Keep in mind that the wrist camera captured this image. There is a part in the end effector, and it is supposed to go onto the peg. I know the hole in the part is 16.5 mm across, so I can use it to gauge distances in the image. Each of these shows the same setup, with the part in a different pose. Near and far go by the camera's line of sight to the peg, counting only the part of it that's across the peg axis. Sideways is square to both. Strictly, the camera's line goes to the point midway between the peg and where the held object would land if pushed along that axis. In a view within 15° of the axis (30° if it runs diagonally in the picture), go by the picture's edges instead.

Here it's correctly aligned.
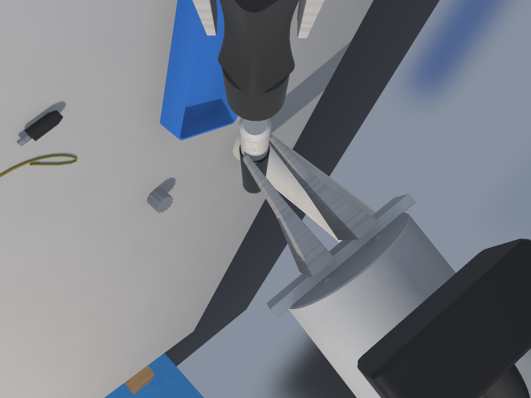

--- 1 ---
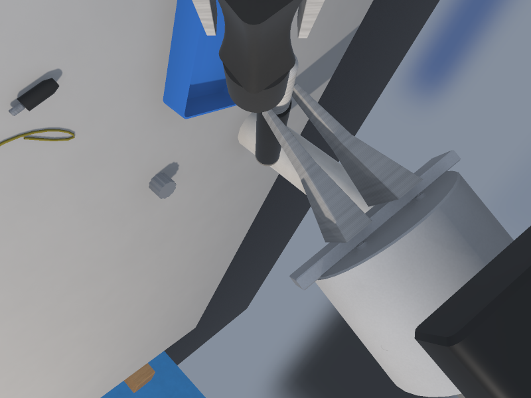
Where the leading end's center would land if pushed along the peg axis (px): [256, 85]

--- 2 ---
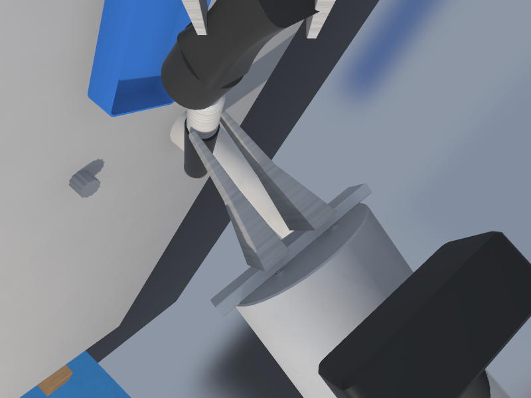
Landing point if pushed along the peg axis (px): [191, 90]

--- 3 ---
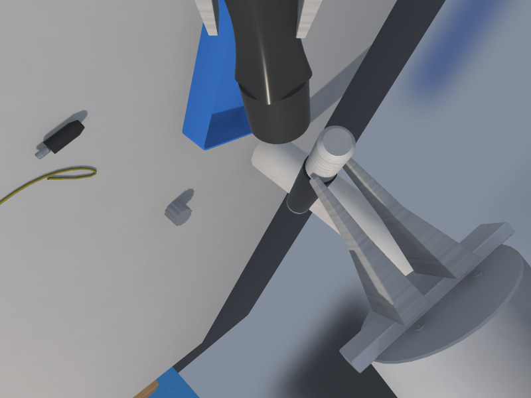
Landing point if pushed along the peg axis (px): [278, 126]

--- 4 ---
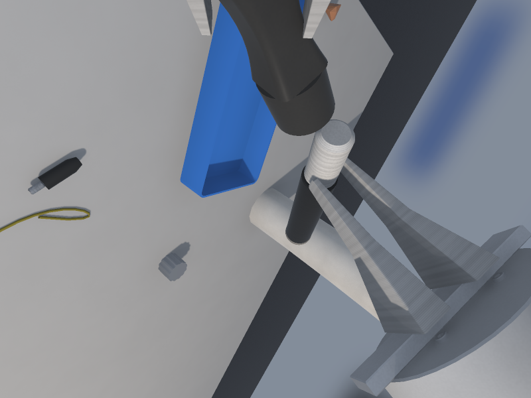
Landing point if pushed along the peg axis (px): [302, 117]

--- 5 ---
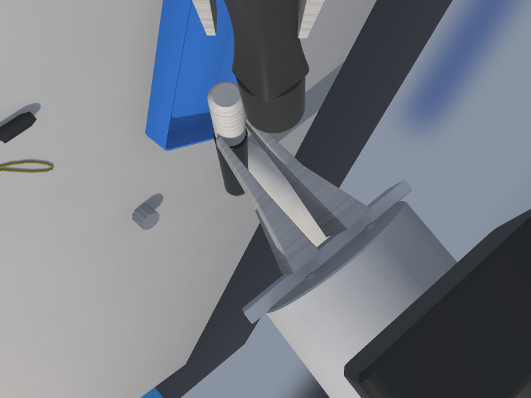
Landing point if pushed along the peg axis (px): [273, 117]
